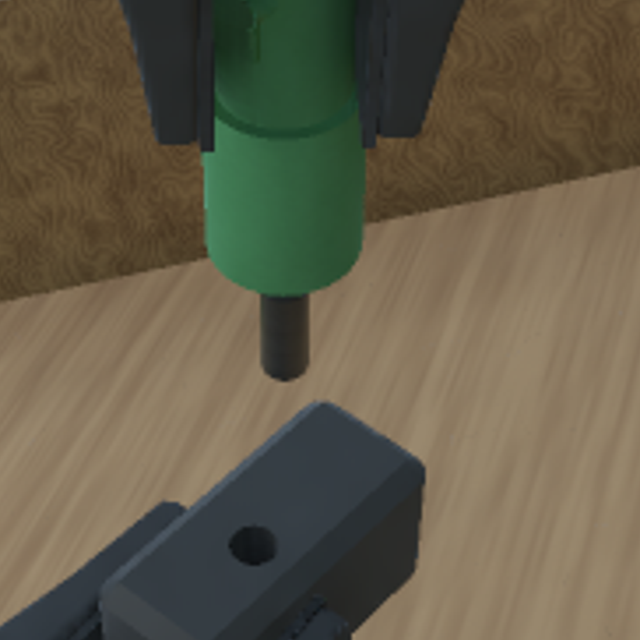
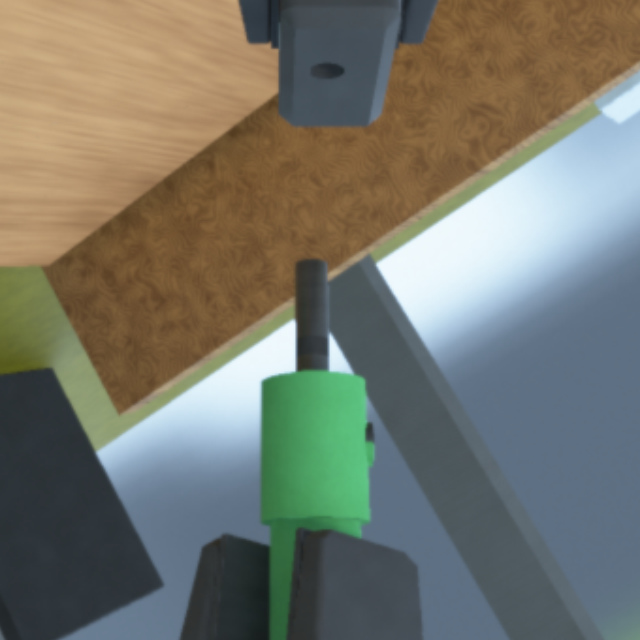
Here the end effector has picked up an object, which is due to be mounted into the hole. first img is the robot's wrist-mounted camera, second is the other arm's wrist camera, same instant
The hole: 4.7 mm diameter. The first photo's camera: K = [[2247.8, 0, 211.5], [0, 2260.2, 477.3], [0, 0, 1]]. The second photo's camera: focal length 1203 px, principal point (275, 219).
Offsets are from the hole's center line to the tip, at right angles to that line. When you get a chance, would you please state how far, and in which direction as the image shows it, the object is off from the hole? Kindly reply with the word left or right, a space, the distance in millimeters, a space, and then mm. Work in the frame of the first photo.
right 3 mm
